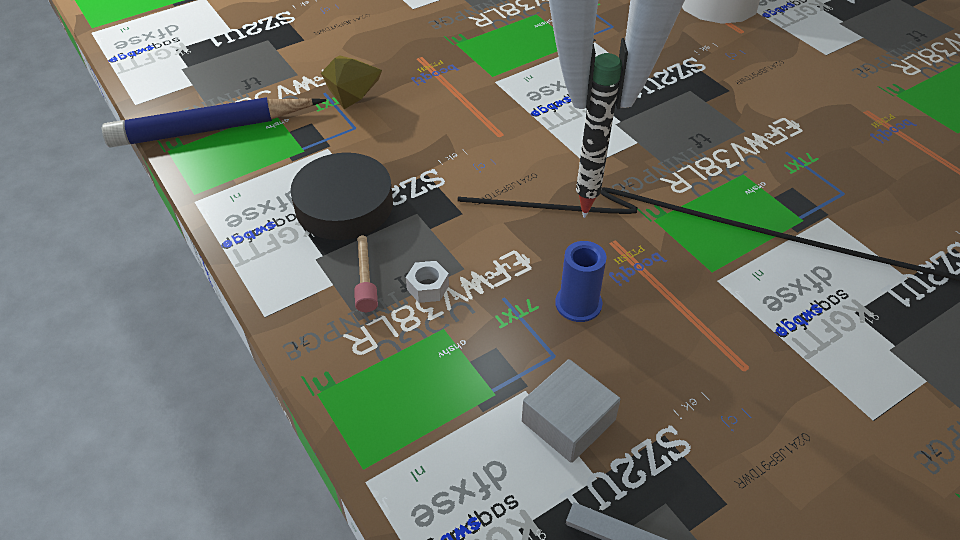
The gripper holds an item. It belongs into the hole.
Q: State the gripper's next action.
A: Shift the item 3.1 mm right and 15.3 mm toward the camera. Then slide it straight in.
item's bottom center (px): (584, 217)
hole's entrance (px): (585, 255)
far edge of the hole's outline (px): (586, 246)
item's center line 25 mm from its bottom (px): (590, 179)
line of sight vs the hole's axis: 43 degrees
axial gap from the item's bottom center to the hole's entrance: 11.0 mm
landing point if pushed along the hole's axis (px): (582, 232)
